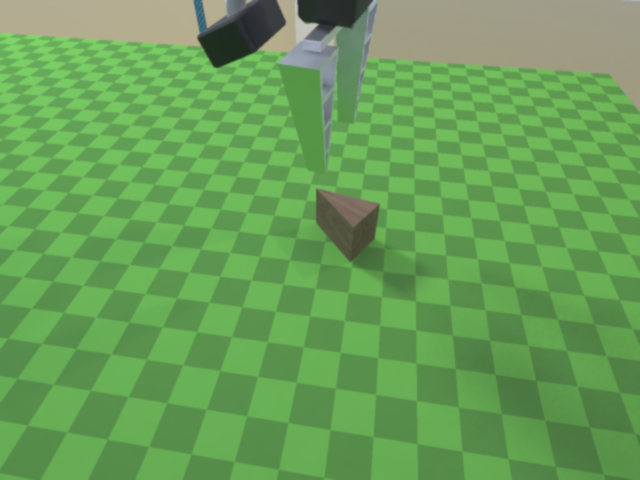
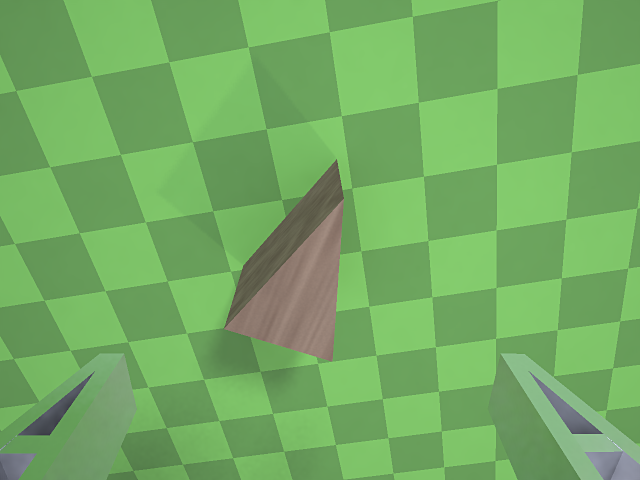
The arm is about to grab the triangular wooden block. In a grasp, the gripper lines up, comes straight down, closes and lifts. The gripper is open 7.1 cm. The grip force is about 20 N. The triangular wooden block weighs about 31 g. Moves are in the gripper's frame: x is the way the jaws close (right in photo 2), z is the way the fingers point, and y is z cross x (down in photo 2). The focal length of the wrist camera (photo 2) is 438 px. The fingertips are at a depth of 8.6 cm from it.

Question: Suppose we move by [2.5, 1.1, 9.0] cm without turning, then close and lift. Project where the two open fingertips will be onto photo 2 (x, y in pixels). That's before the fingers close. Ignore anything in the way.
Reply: [286, 236] and [466, 237]

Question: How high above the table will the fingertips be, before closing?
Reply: 1.1 cm

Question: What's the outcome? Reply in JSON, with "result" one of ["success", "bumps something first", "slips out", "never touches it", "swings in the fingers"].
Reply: {"result": "bumps something first"}
